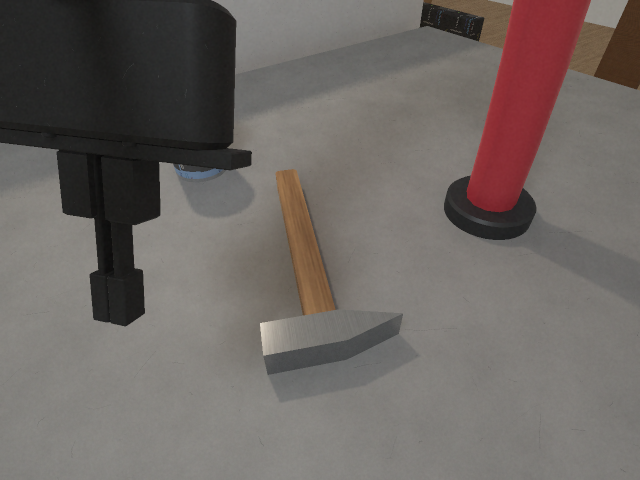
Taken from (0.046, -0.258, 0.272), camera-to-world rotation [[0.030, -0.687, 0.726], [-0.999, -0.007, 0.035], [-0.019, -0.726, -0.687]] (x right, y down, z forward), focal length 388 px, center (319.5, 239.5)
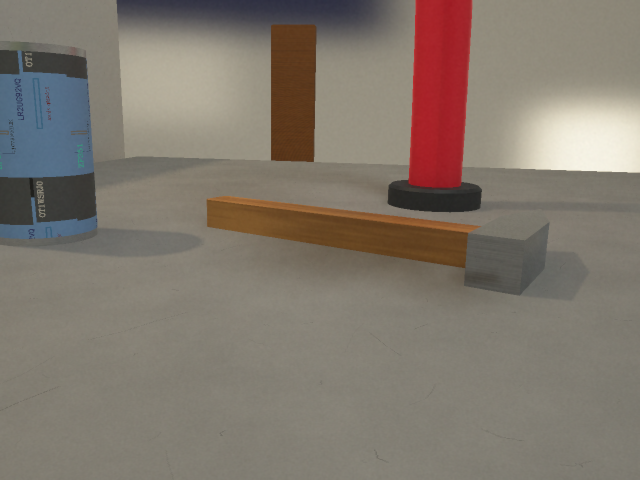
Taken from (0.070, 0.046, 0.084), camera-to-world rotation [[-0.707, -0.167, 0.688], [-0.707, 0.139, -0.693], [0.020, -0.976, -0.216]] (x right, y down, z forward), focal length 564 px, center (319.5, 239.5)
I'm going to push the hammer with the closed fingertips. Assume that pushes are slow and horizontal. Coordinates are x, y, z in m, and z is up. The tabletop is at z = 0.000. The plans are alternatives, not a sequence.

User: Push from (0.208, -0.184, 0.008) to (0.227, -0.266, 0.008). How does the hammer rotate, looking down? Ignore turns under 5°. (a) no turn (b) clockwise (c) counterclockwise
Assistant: a

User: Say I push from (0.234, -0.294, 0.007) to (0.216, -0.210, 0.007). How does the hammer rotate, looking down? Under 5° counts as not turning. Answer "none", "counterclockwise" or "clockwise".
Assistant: counterclockwise

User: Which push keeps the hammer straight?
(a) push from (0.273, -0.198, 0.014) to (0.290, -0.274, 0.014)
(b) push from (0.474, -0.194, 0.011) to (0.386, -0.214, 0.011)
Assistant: (b)

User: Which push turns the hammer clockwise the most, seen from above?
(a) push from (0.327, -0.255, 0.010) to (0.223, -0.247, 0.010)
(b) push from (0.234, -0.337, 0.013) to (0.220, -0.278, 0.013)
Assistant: (b)
